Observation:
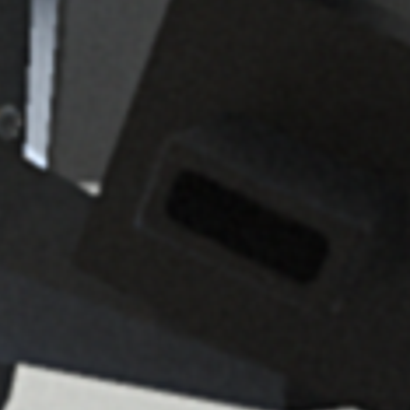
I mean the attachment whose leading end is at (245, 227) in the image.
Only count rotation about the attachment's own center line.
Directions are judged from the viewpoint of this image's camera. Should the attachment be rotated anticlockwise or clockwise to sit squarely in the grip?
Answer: Anticlockwise

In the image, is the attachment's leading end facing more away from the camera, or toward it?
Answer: Toward

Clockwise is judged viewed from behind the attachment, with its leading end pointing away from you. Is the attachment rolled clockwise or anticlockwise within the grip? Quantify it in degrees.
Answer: Anticlockwise, 18°
